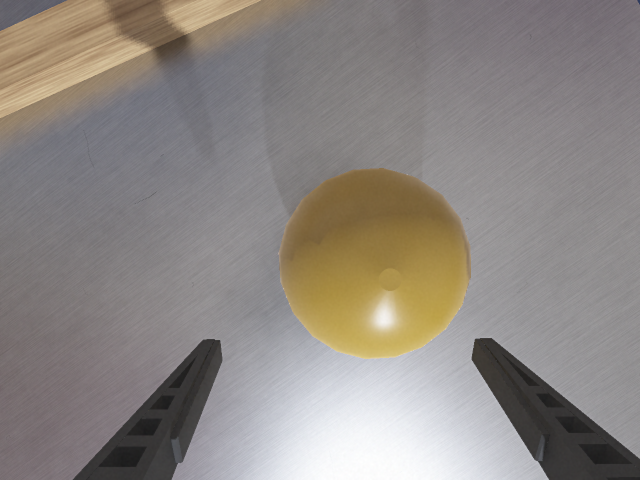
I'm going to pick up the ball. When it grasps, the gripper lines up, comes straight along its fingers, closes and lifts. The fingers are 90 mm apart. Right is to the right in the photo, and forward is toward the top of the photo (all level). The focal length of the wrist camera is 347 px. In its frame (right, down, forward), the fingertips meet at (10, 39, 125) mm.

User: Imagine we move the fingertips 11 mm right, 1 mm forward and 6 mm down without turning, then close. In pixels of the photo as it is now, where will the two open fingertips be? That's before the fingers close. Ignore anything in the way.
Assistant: (255, 341) and (495, 340)

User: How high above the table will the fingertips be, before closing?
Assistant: 47 mm

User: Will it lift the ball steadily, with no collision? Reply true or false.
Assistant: false
